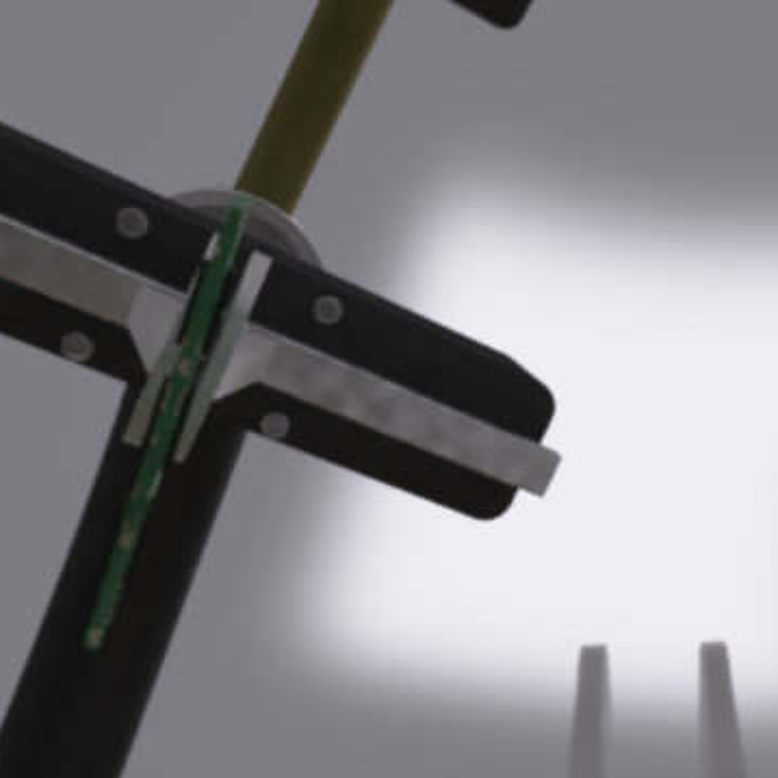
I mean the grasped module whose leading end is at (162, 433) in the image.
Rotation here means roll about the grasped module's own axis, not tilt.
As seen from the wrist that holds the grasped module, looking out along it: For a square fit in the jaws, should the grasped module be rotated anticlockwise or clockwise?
Anticlockwise

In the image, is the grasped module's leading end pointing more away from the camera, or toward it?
Toward

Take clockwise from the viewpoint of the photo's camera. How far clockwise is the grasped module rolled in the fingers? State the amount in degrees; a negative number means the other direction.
-5.5

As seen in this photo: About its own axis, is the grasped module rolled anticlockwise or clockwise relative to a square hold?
Anticlockwise
